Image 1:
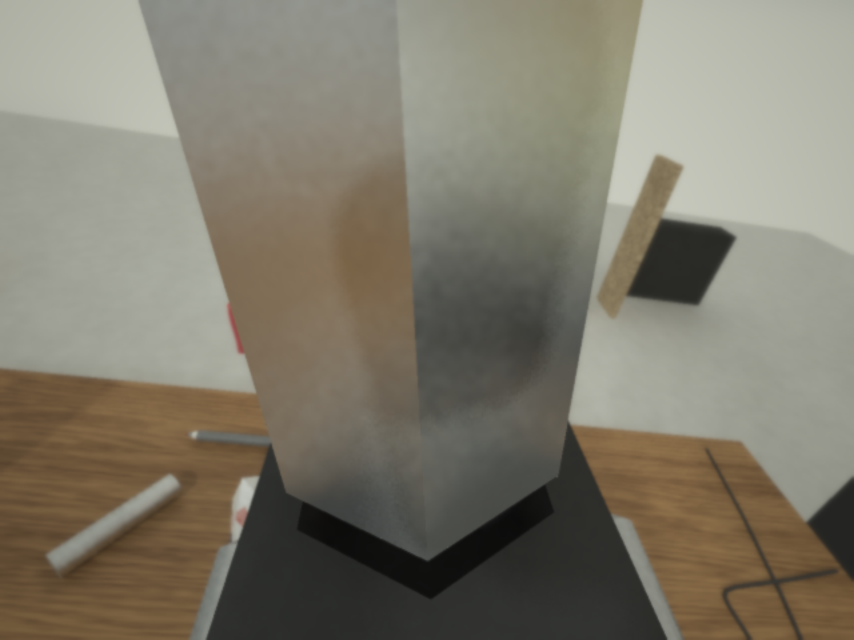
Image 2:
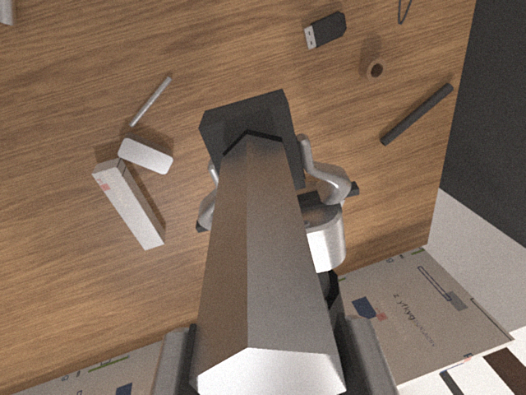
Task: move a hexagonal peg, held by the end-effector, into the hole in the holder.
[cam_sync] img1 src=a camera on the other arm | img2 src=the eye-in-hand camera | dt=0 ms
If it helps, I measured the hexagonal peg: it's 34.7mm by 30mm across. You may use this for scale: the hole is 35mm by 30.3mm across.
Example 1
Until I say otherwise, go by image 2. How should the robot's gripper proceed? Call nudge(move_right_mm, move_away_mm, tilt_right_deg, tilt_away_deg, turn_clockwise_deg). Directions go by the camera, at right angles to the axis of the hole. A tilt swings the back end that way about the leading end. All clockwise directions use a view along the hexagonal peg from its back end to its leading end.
nudge(0.1, 0.0, 0, 0, 0)
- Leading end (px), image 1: [420, 427]
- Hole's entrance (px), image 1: [423, 461]
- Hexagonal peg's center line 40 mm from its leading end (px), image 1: [400, 63]
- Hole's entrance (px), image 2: [256, 160]
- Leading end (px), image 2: [256, 166]
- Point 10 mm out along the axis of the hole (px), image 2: [257, 170]
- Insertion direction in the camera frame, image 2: [-0.05, -0.59, 0.81]
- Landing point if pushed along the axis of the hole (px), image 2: [256, 160]
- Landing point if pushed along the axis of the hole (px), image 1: [422, 461]
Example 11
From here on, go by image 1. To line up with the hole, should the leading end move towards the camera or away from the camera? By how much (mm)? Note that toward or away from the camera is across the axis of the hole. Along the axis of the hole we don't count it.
Towards, 0.1 mm
